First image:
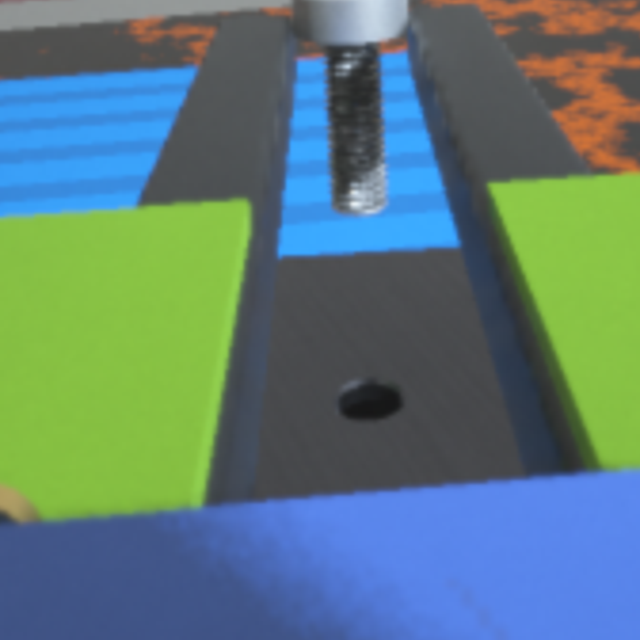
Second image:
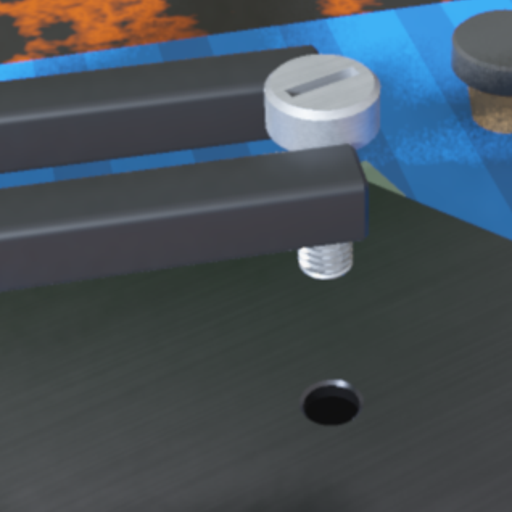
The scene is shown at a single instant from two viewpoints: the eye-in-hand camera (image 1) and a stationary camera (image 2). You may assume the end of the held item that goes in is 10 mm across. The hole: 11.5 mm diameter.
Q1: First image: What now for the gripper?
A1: It's lined up and straight, so push it straight in.
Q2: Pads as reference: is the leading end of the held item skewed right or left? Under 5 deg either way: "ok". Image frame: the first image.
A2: ok
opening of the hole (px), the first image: [369, 398]
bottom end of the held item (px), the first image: [359, 204]
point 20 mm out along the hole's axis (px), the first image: [364, 293]
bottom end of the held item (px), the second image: [325, 262]
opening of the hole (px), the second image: [331, 402]
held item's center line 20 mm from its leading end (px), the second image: [324, 173]
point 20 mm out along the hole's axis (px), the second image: [329, 329]
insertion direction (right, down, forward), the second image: [0.00, 0.74, 0.67]
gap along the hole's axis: 36.5 mm
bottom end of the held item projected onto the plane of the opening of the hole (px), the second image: [329, 402]
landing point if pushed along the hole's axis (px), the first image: [369, 400]
